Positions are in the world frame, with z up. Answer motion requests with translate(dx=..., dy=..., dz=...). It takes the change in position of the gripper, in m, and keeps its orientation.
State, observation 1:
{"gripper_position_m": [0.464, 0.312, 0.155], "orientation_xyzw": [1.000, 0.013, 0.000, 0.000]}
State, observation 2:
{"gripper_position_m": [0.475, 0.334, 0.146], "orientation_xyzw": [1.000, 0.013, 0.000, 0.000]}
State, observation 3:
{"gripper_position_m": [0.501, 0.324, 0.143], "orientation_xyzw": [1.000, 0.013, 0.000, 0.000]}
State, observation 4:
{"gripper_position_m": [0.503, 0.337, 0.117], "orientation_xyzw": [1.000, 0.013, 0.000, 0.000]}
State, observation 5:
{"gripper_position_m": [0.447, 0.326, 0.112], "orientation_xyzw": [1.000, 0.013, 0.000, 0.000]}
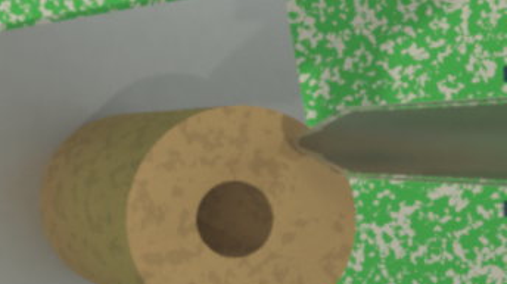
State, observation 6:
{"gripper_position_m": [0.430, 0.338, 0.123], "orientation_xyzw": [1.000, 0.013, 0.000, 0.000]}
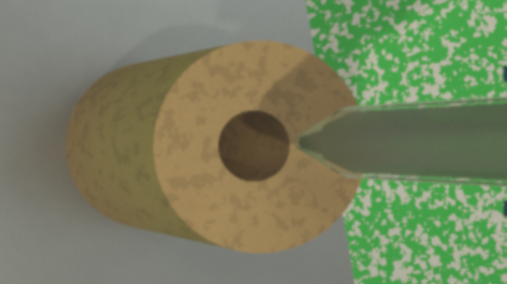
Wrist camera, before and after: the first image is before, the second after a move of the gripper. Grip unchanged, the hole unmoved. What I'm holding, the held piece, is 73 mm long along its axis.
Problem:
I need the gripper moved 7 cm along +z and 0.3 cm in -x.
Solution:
translate(dx=-0.003, dy=0.000, dz=0.070)
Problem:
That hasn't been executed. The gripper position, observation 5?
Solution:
[0.447, 0.326, 0.112]
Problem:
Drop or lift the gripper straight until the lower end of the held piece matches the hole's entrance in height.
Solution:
translate(dx=0.000, dy=0.000, dz=-0.014)
